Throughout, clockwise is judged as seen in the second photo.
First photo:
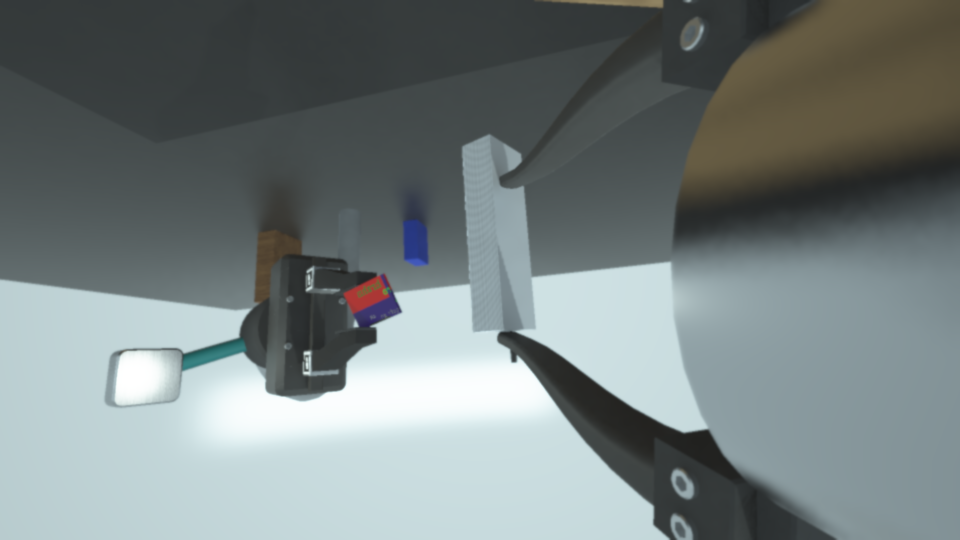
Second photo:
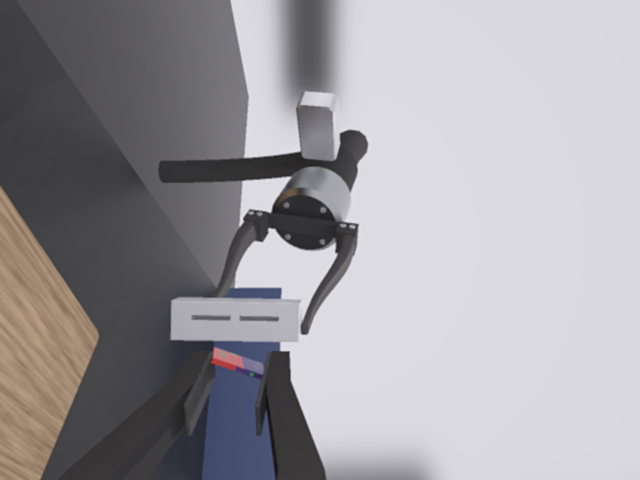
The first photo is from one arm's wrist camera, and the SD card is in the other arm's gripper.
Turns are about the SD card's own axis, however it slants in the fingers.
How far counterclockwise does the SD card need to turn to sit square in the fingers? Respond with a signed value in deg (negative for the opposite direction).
21

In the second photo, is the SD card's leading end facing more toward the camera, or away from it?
away
